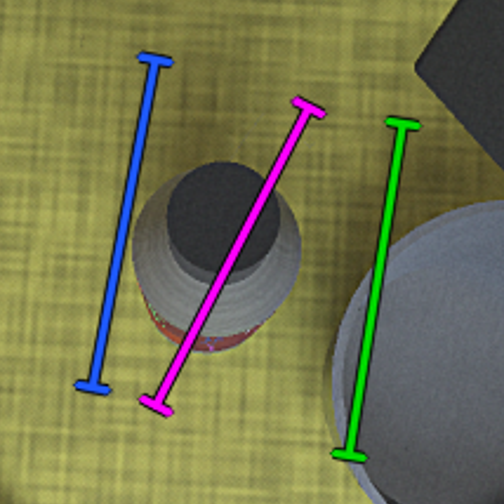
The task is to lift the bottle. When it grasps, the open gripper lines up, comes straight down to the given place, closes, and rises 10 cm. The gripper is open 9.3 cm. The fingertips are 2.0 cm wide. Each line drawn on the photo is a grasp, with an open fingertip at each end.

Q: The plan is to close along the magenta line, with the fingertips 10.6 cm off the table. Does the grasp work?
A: Yes
